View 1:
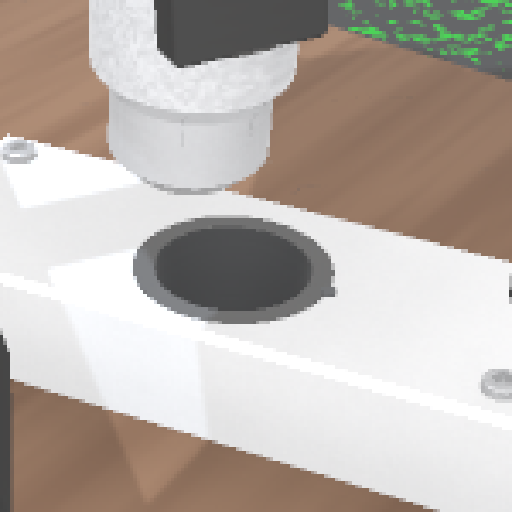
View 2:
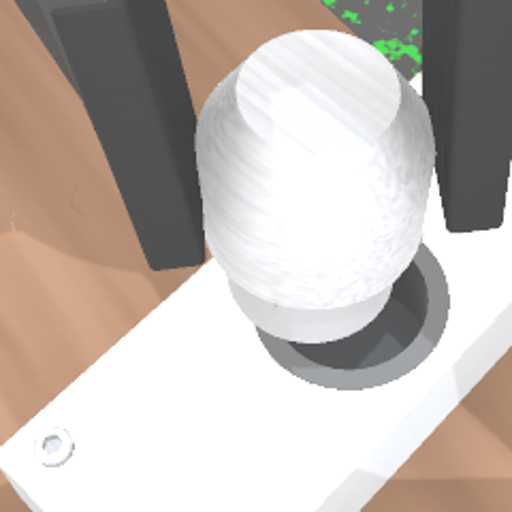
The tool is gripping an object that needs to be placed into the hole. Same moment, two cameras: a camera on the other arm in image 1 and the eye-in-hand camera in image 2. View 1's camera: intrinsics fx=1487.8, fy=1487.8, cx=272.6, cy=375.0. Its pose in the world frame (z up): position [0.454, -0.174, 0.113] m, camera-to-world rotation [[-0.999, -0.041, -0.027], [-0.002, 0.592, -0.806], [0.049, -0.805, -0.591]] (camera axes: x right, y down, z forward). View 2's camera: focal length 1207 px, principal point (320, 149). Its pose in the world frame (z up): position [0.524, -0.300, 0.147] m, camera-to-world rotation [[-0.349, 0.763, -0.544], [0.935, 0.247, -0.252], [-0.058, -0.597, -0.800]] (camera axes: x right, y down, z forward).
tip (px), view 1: (187, 163)
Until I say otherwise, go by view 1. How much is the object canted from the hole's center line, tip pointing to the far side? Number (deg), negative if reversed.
4.6
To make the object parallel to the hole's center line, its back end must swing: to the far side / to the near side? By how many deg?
far side, 4.6 degrees
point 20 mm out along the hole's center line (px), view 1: (239, 119)
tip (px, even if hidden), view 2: (309, 281)
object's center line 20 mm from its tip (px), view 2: (314, 179)
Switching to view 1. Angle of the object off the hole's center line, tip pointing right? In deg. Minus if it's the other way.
-1.9
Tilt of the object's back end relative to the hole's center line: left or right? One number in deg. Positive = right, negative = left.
1.9
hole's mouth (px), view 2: (350, 299)
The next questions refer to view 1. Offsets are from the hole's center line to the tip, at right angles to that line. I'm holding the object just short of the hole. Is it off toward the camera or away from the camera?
It's off away from the camera.
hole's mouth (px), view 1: (233, 267)
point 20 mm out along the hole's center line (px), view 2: (343, 210)
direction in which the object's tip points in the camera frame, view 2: [-0.03, 0.60, 0.80]
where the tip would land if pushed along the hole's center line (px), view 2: (316, 334)
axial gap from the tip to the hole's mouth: 12.8 mm
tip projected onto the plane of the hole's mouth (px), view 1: (186, 255)
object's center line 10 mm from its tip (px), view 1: (191, 90)
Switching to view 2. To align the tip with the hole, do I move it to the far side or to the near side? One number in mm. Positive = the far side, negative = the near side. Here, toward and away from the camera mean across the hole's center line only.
4.4
